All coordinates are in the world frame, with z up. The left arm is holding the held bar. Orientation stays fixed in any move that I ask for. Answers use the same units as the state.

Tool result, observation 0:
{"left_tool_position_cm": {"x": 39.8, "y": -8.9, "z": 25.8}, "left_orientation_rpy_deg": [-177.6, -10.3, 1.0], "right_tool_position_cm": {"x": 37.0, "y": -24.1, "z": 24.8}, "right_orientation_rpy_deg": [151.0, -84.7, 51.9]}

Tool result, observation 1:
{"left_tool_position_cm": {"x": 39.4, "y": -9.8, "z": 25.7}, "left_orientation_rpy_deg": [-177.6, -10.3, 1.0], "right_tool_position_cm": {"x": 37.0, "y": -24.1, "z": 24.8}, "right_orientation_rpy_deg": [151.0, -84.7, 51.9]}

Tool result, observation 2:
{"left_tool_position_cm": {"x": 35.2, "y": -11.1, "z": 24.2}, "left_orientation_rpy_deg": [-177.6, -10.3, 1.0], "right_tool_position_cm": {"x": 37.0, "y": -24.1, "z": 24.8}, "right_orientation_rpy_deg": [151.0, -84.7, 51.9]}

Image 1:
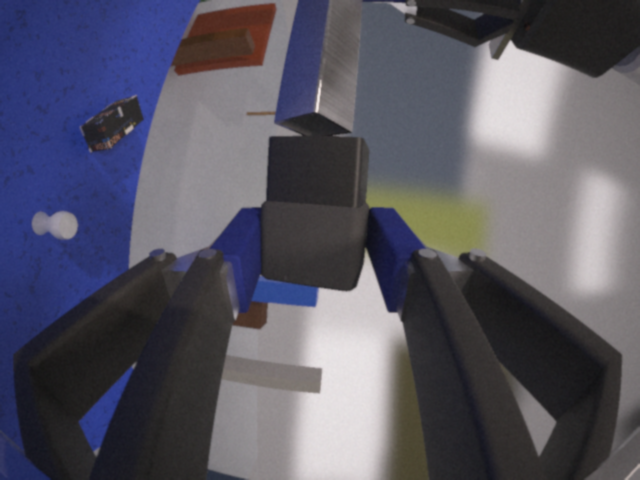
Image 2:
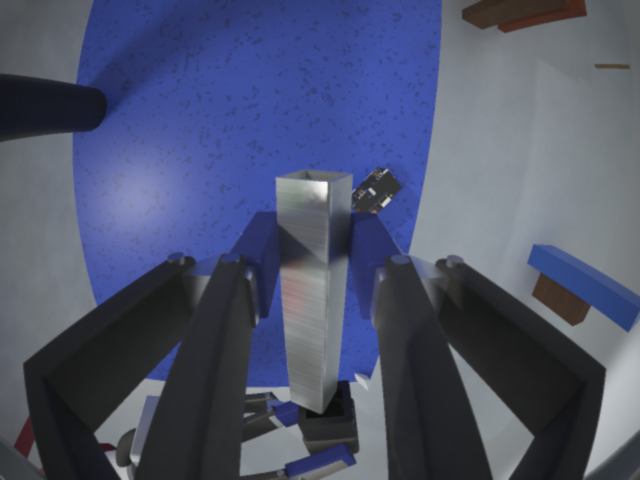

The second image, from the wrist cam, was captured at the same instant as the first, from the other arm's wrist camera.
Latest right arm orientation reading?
[151.0, -84.7, 51.9]
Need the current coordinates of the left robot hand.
{"x": 35.2, "y": -11.1, "z": 24.2}
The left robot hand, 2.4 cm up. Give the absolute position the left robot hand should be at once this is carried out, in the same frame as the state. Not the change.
{"x": 35.2, "y": -11.1, "z": 26.6}
